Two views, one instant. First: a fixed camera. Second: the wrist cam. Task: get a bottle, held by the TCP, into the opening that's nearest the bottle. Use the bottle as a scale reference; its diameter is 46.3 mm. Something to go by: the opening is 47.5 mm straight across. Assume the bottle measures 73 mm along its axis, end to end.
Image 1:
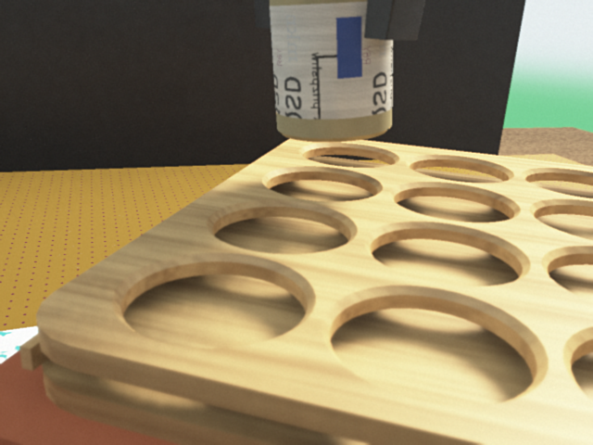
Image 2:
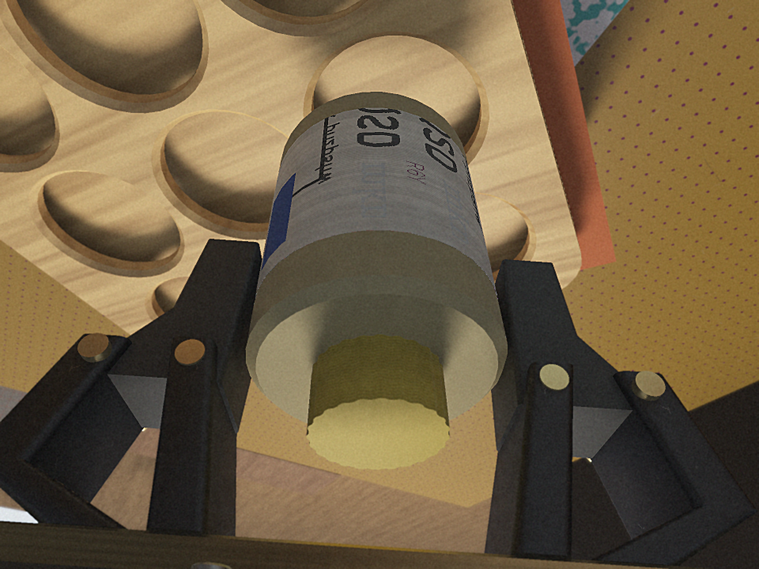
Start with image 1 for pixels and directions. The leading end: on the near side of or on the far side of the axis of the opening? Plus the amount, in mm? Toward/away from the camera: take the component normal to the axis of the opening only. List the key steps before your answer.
Image 1: leading end at [334, 130], opening at [322, 182]
Image 2: leading end at [374, 174], opening at [395, 123]
Let g be the gap along the axis, d the offset away from image 1's camera, and s the offset to the right in image 1
s ≈ 3.4 mm
In image 1 it looks 21.3 mm out along the axis: 0.96 g + 0.28 d = 21.3
In image 2 it looks -4.5 mm across the axis (right is positive): 0.64 d - 0.76 s = -4.5
Solving: g = 23.1 mm, d = -3.0 mm
Answer: near side, 3.0 mm

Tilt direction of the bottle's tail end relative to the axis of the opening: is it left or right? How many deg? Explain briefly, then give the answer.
Leading end at [334, 130]
30 mm back along its center line: [332, 54]
If it were straight, that would be at [340, 53]
The difference has a component of 7.8 px left
At about 2.57 px/mm, that's 7.8 / 2.57 = 3.0 mm
Its tail end leans asin(3.0 / 30) = 6° that way, so its leading end points right
Answer: left, 6°

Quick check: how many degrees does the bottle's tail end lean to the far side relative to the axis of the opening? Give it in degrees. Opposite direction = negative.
-1

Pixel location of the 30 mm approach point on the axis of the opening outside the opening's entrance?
[327, 111]

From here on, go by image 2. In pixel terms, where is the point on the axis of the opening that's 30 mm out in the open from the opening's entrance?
[390, 194]

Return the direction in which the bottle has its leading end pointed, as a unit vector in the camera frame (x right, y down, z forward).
[-0.02, -0.72, 0.69]

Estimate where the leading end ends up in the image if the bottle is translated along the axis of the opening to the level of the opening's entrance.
[379, 121]

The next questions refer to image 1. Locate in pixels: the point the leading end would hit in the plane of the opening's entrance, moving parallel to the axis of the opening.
[330, 184]

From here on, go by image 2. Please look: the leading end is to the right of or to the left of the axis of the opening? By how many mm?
left, 4.6 mm

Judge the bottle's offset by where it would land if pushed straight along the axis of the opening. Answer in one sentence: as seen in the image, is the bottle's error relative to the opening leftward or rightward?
Its error is leftward.

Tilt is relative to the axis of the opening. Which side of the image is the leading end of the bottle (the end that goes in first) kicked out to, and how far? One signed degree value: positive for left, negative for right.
4°

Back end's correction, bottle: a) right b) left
b
